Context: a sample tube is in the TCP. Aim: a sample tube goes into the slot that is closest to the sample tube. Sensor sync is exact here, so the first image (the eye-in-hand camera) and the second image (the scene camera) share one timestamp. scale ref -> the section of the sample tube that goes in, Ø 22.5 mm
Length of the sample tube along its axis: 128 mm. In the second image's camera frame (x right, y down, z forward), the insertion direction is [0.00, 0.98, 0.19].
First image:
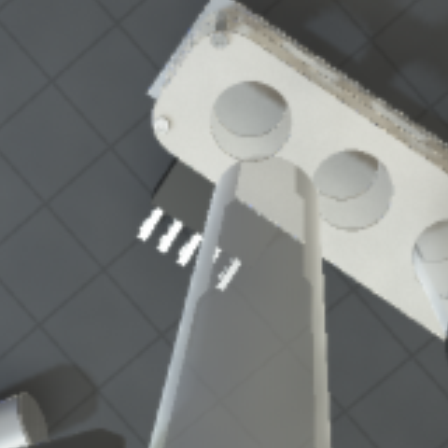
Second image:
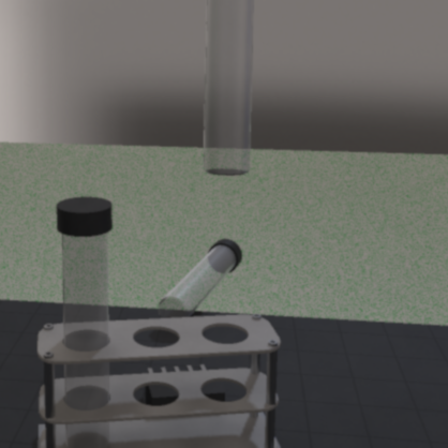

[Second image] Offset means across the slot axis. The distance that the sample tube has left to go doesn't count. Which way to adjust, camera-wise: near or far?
Far.
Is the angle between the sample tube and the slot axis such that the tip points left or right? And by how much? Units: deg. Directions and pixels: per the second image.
0°
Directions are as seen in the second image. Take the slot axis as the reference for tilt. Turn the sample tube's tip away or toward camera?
away
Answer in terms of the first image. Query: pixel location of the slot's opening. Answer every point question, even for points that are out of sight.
[250, 121]
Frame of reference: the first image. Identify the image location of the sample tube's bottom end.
[265, 205]
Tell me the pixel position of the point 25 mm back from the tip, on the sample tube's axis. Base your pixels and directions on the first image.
[261, 250]
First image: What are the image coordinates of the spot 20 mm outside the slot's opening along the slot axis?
[251, 137]
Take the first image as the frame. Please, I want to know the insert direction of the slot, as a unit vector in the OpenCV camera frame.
[0.06, -0.06, 1.00]
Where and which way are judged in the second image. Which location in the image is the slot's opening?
[224, 333]
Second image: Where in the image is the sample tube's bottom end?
[226, 171]
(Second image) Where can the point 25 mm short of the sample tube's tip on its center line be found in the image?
[227, 121]
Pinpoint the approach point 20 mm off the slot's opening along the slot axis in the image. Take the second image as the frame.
[225, 296]
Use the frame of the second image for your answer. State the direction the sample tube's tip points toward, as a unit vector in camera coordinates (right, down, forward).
[-0.01, 0.99, 0.11]
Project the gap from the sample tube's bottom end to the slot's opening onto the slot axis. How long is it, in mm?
85.4 mm
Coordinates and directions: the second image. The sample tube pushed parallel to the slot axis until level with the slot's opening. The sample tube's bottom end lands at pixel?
[222, 334]
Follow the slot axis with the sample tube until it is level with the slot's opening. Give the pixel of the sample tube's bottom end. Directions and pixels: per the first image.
[258, 119]
